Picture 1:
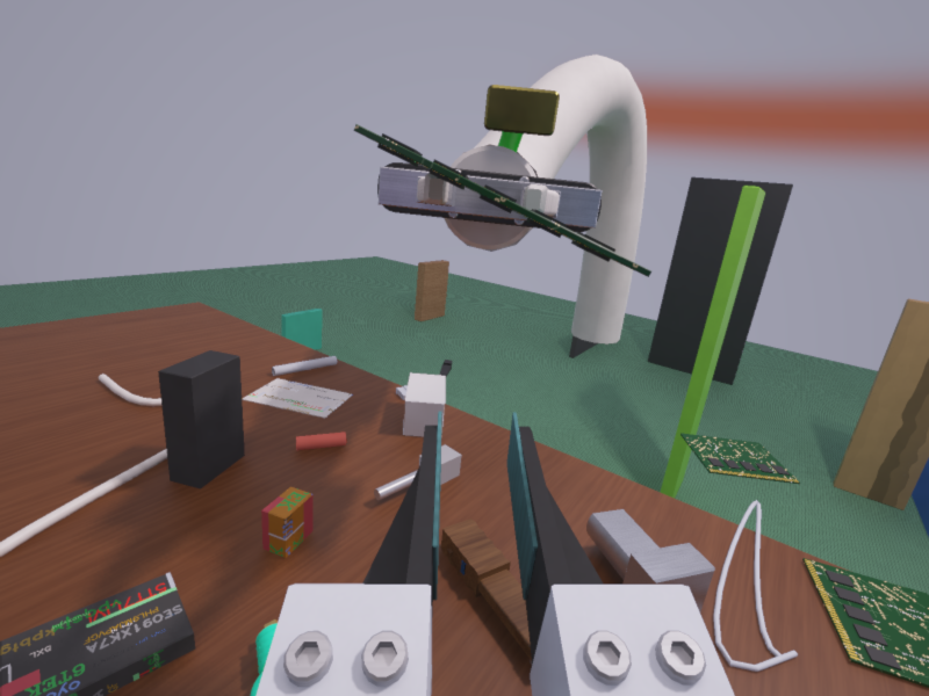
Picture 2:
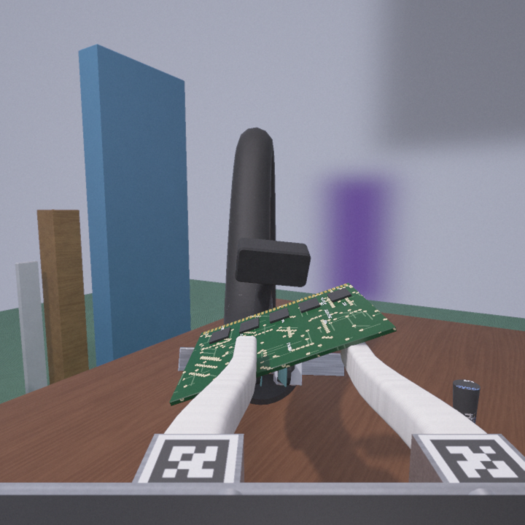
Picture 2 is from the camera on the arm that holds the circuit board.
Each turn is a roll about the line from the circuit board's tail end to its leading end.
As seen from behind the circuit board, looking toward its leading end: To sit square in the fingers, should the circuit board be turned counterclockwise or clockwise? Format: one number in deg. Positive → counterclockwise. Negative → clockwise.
-19
